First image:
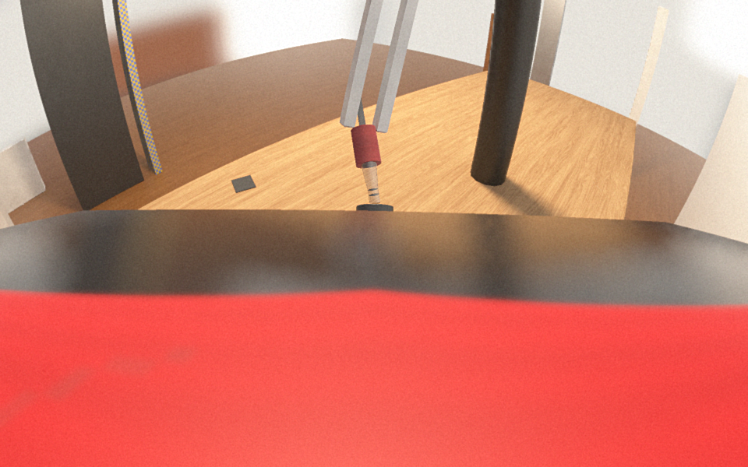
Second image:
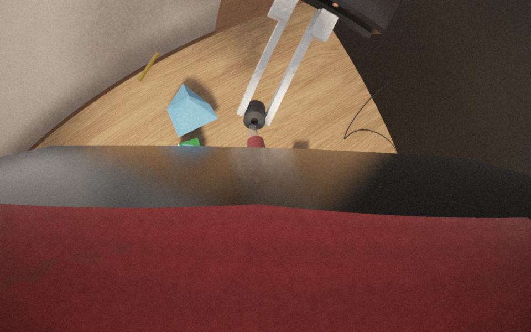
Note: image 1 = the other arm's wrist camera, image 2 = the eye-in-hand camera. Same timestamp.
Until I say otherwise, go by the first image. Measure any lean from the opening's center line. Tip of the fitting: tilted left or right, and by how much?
Right by 10°

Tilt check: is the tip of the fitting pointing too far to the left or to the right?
right

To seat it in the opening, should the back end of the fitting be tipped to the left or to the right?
right

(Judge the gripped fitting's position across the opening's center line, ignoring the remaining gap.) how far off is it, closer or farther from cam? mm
farther, 5 mm

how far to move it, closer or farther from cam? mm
closer, 5 mm
